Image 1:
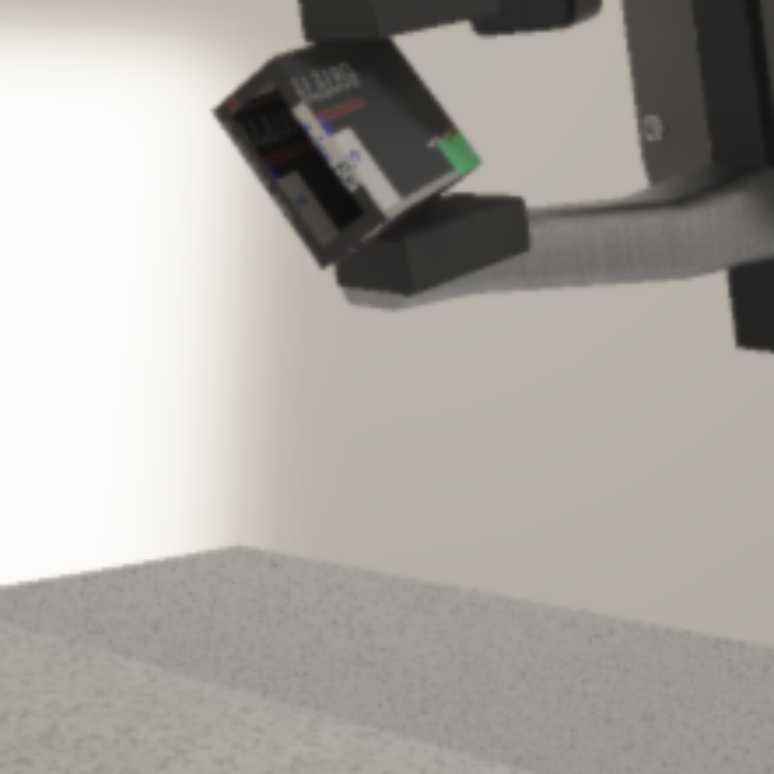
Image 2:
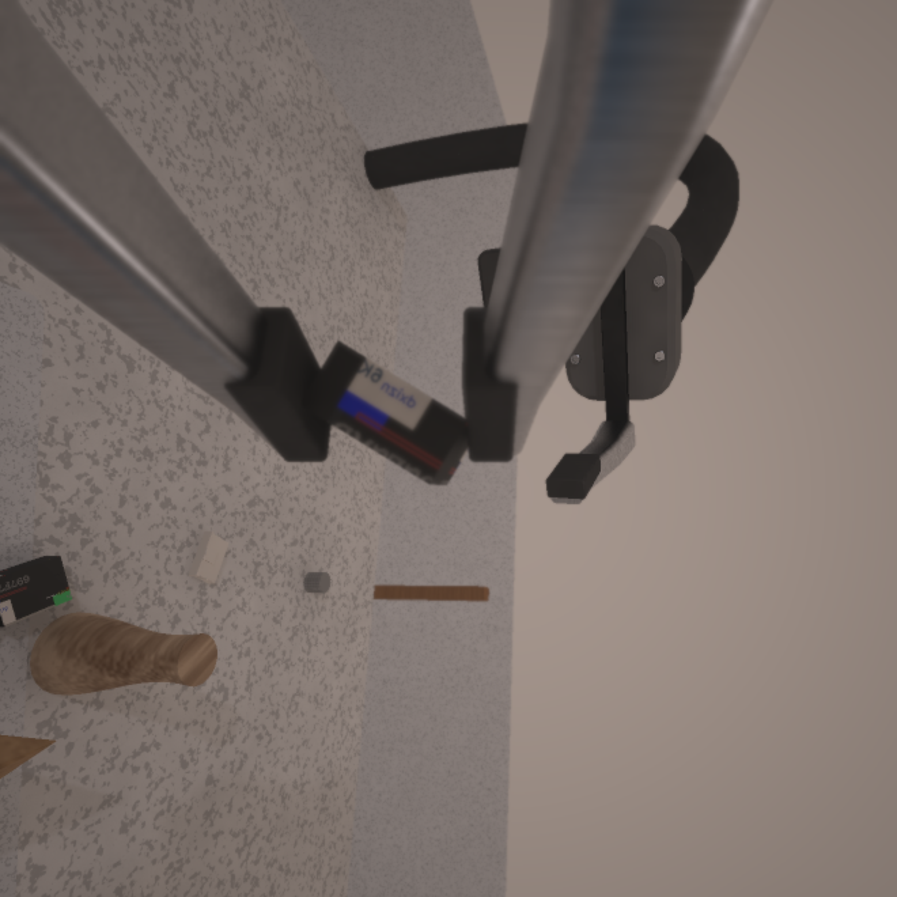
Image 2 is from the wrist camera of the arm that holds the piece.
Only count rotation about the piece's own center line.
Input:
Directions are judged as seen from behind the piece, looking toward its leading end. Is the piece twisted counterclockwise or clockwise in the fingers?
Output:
Clockwise
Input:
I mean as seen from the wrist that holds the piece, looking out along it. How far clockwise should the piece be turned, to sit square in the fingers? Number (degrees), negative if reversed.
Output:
-32
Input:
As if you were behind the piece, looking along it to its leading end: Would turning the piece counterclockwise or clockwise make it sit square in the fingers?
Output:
Counterclockwise
